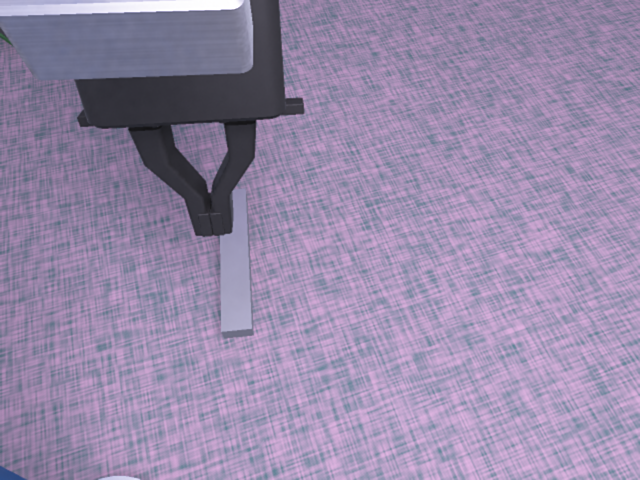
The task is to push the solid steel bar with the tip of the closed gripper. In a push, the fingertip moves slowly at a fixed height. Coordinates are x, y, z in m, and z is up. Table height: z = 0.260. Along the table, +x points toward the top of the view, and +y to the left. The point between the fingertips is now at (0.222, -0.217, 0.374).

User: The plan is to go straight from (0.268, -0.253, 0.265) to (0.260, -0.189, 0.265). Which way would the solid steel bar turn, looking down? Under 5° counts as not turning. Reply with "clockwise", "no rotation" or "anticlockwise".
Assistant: anticlockwise
